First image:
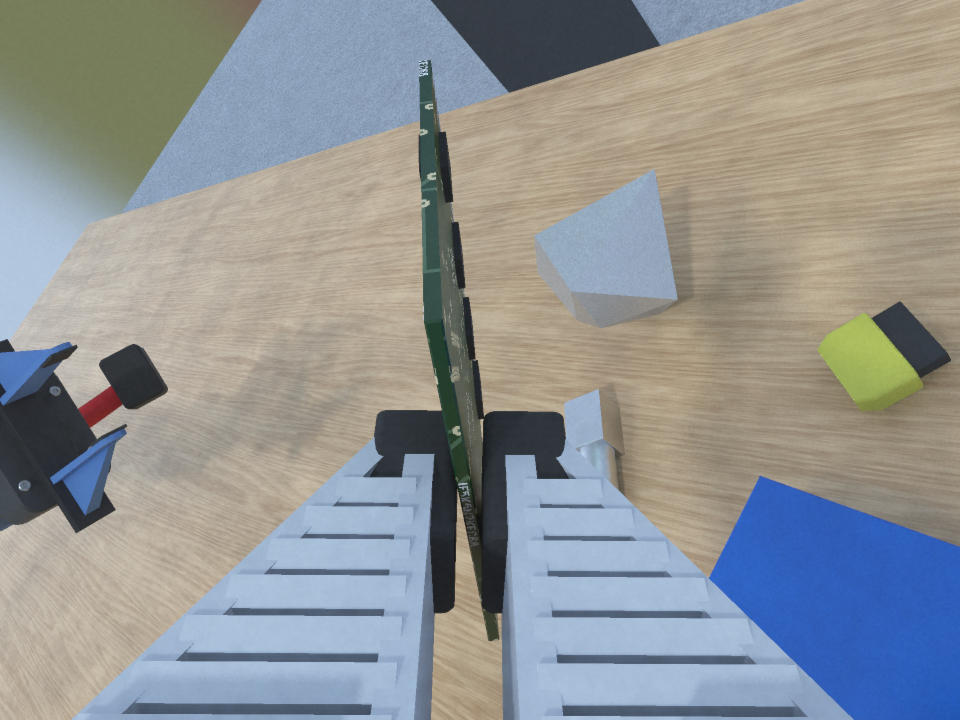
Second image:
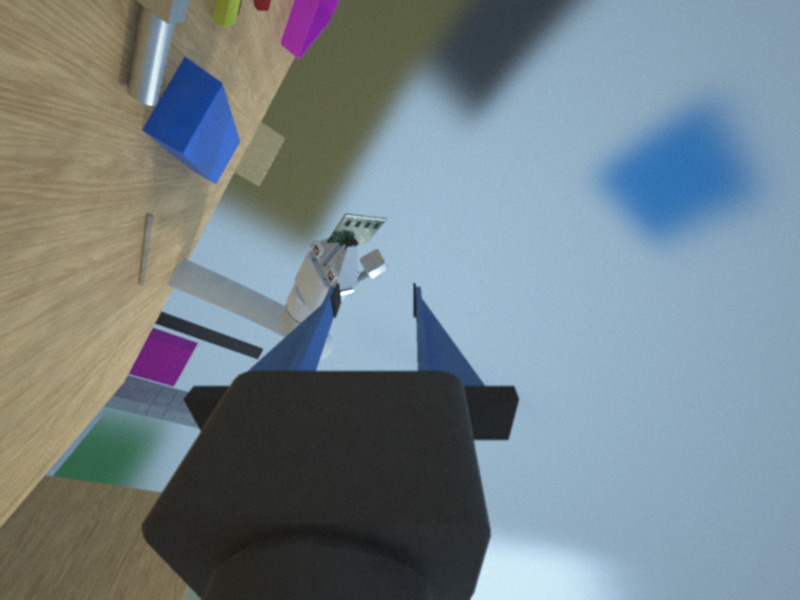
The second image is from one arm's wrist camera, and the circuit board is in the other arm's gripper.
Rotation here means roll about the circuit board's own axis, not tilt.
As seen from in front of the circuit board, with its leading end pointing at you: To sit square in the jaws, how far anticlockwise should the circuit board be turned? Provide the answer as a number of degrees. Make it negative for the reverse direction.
7
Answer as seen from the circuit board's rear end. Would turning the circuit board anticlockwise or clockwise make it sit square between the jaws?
Clockwise
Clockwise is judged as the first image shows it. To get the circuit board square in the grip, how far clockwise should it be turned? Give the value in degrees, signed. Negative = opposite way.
7
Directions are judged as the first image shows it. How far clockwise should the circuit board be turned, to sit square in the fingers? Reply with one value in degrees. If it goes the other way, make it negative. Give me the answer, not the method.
7
